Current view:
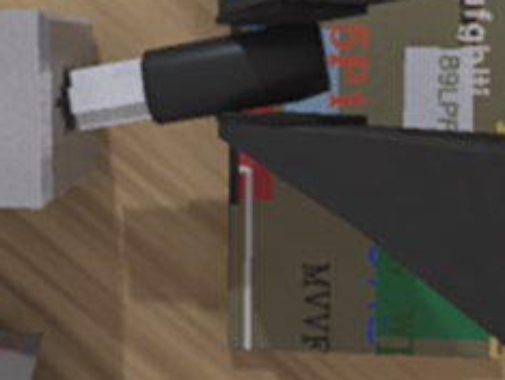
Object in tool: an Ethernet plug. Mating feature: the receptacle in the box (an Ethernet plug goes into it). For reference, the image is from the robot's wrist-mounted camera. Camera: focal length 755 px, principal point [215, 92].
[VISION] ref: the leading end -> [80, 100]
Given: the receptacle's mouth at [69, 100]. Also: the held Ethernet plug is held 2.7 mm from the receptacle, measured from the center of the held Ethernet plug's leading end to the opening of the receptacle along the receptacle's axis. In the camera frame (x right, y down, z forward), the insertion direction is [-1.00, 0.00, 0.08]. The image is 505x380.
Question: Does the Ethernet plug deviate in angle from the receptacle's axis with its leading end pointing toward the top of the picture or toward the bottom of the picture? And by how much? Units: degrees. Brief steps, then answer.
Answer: Leading end at [80, 100]
30 mm back along its center line: [225, 74]
If it were straight, that would be at [230, 100]
The difference has a component of 25.1 px toward the top of the picture
At about 5.15 px/mm, that's 25.1 / 5.15 = 4.9 mm
Its tail end leans asin(4.9 / 30) = 9° that way, so its leading end points toward the bottom of the picture
Answer: 9° down

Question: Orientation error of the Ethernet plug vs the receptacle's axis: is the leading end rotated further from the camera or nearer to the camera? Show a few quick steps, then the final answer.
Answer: If it were straight, the Ethernet plug would be seen about 75° from end-on
It's seen about 69° from end-on
Its tail end leans 75 - 69 = 6° nearer to the camera, so its leading end points further from the camera
Answer: further

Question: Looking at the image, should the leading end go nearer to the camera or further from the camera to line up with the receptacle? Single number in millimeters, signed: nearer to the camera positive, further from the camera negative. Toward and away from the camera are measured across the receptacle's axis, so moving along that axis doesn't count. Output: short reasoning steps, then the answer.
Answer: Leading end at [80, 100], receptacle at [69, 100]
Gap along the axis ≈ 2.7 mm
Pushed straight in, it lands at [66, 100]
Its miss has a component of 2.3 px nearer to the camera
Scale that way ≈ 1.36 px/mm
Offset = 2.3 / 1.36 = 1.7 mm
Answer: -1.7

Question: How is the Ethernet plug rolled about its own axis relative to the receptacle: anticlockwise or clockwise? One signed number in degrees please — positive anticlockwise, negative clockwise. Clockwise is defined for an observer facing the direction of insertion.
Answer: -3

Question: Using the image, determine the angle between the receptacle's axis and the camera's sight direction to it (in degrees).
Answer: 75

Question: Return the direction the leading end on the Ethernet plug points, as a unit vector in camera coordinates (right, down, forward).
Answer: [-0.97, 0.17, 0.19]
